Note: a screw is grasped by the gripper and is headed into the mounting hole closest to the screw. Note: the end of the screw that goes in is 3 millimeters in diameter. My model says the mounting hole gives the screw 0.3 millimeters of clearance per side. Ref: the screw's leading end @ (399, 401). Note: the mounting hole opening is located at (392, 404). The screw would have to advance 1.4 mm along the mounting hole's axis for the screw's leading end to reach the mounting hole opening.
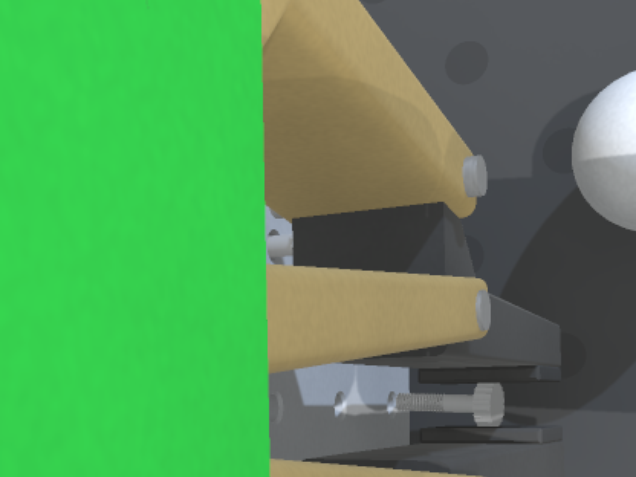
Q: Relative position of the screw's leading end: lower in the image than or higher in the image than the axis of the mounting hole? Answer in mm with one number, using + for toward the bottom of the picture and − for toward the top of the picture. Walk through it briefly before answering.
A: Tip at (399, 401), mounting hole at (392, 404)
Gap along the axis ≈ 1.4 mm
Pushed straight in, it lands at (390, 401)
Its miss has a component of 3.2 px toward the top of the picture
Scale that way ≈ 5.95 px/mm
Offset = 3.2 / 5.95 = 0.5 mm
=> -0.5
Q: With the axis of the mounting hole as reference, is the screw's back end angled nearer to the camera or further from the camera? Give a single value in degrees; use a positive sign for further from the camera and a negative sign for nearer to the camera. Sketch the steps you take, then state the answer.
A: If it were straight, the screw would be seen about 70° from end-on
It's seen about 67° from end-on
Its back end leans 70 - 67 = 3° nearer to the camera, so its tip points further from the camera
=> -3
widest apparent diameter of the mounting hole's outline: 22 px
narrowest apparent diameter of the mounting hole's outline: 8 px
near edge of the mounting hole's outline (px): (388, 404)
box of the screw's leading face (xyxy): [395, 392, 402, 410]
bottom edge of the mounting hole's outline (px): (392, 415)
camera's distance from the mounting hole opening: 18.6 cm
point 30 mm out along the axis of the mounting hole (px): (580, 405)
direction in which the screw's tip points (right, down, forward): [-0.81, 0.00, 0.58]
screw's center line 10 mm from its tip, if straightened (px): (458, 401)
